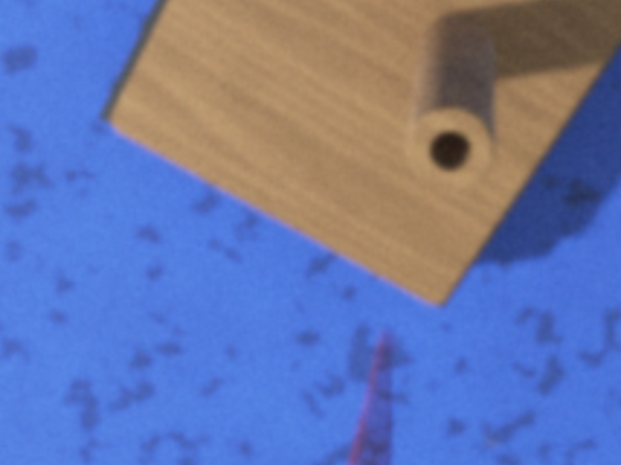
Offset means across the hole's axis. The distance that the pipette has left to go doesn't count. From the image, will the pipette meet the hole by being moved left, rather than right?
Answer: No
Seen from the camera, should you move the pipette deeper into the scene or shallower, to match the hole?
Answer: Deeper
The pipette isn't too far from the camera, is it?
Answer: No, it isn't.
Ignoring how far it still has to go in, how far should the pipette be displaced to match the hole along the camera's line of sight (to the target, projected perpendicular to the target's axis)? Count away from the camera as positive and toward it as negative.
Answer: +7.4 mm
